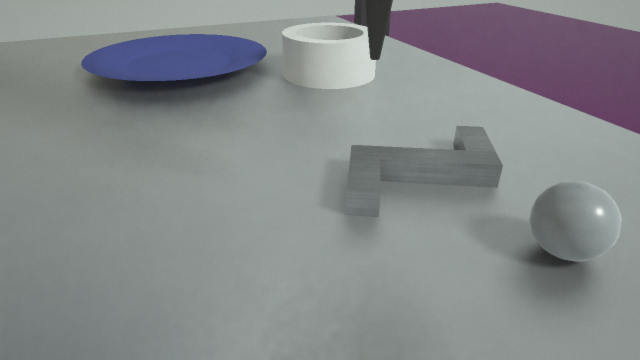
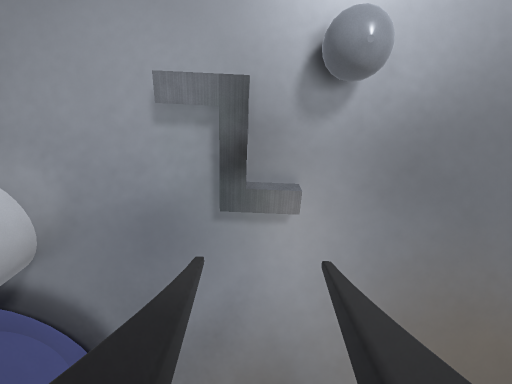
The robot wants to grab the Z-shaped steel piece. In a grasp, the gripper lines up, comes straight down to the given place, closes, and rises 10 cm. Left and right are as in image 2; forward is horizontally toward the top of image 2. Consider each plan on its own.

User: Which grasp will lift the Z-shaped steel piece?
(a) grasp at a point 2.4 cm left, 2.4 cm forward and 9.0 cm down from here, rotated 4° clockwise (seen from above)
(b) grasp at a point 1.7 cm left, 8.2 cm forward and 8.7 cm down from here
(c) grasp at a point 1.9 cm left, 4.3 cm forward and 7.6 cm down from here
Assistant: (a)
